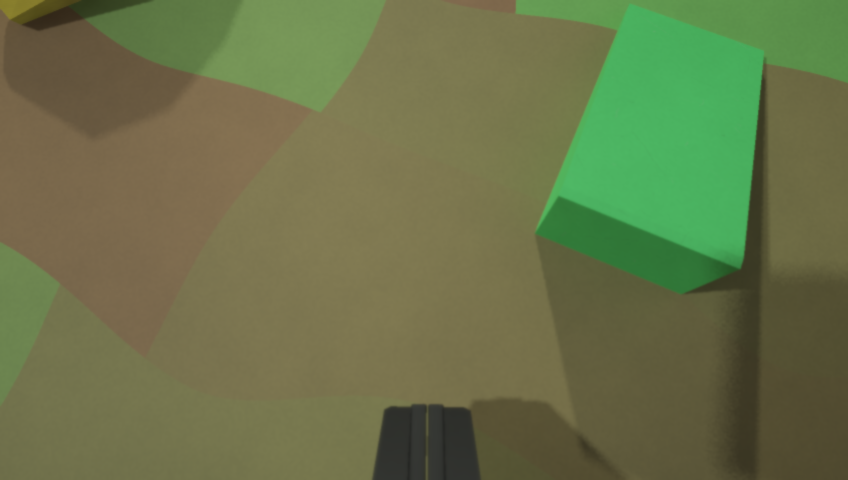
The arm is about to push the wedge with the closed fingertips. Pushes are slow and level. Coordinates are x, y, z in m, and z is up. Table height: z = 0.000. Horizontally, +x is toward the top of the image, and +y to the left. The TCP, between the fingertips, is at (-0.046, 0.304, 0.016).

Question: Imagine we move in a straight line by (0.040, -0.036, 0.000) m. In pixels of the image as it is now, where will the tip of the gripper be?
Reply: (627, 189)

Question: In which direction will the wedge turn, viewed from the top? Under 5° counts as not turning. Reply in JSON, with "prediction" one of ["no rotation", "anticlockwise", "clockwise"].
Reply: {"prediction": "no rotation"}
